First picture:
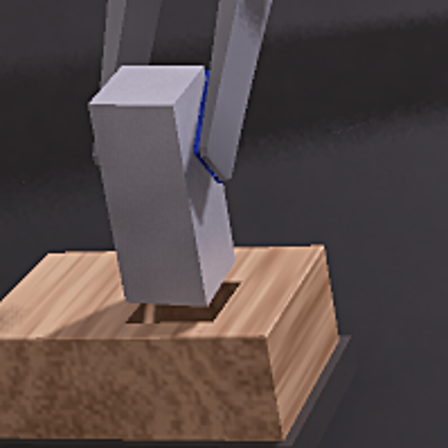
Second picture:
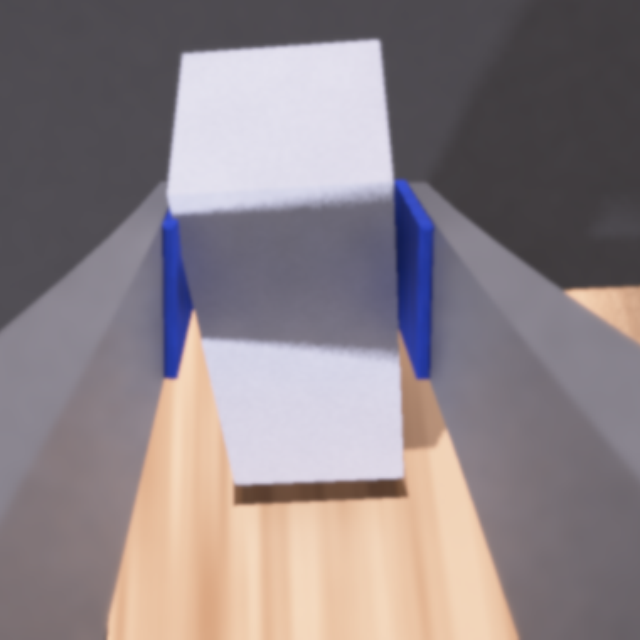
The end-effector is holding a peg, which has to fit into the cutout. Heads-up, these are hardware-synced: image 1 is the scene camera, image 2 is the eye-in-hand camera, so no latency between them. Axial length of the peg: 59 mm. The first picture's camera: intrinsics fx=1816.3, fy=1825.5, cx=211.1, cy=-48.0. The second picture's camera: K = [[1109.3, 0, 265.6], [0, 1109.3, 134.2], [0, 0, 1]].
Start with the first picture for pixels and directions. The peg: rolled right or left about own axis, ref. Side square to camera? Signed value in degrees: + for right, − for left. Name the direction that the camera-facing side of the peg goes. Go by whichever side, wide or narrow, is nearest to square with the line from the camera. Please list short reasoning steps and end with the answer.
Across its leading end, its midline runs from (141, 279) to (221, 283)
Square to the camera, that would run from (138, 289) to (223, 273)
So it's rolled about 25° left
Answer: -25

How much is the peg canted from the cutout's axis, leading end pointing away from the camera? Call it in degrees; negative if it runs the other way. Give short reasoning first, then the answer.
If it were straight, the peg would be seen about 68° from end-on
It's seen about 60° from end-on
Its back end leans 68 - 60 = 8° toward the camera, so its leading end points away from the camera
Answer: 8

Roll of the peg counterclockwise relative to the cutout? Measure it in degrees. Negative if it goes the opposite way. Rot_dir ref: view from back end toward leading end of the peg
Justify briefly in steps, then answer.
Across its leading end, its midline runs from (141, 279) to (221, 283)
Matched to the cutout, that would run from (140, 280) to (222, 282)
So it's rolled about 2° clockwise
Answer: -2

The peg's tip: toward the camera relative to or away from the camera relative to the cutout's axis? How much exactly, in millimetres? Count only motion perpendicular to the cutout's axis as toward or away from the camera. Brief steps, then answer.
The first picture: leading end at (181, 281), cutout at (184, 302)
The second picture: leading end at (317, 408), cutout at (315, 420)
Let g be the gap along the axis, d the offset away from the first picture's camera, and s the offset to the right in the first picture
s ≈ 0.2 mm
In the first picture it looks 5.6 mm out along the axis: 0.92 g + 0.39 d = 5.6
In the second picture it looks 1.7 mm out along the axis: 0.44 g - 0.81 d - 0.38 s = 1.7
Solving: g = 5.7 mm, d = 0.9 mm
Answer: away, 0.9 mm
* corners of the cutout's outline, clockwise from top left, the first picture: (157, 283), (242, 281), (213, 322), (124, 323)
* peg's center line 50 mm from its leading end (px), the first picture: (151, 114)
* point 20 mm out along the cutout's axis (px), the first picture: (171, 233)
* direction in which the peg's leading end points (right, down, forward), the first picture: [0.15, 0.93, 0.34]
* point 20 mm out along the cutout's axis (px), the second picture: (314, 354)
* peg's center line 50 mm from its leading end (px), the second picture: (286, 167)
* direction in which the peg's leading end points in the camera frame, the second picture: [0.10, 0.73, 0.68]
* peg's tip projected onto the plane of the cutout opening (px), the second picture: (317, 425)
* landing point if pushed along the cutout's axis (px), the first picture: (184, 300)
